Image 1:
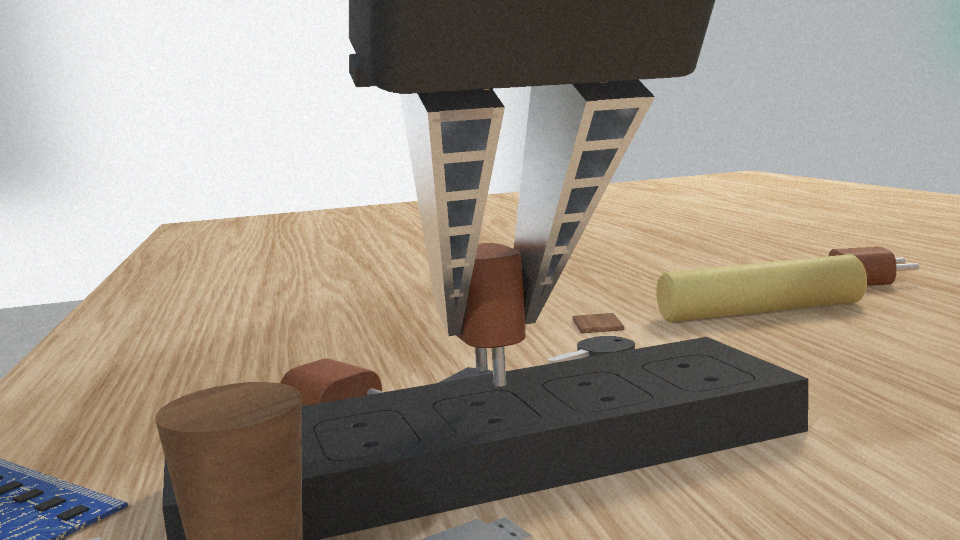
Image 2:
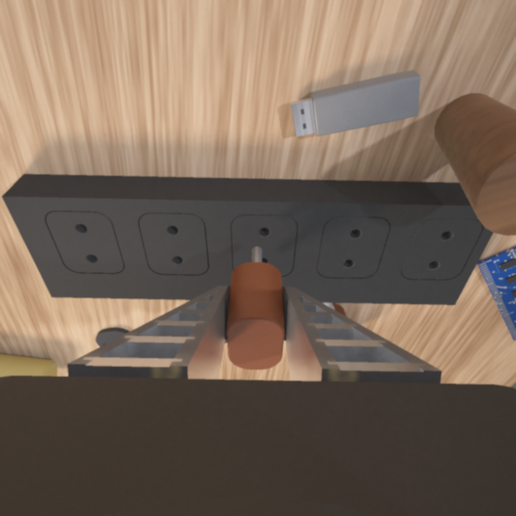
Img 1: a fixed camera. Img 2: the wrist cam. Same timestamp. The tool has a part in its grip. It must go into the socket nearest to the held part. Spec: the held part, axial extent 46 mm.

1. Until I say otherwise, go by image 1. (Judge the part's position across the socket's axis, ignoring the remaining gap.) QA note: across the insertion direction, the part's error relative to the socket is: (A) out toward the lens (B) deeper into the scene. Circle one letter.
B
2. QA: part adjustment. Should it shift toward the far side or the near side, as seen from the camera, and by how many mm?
Near side, 2 mm
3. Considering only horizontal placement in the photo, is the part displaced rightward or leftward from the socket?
It's displaced rightward.
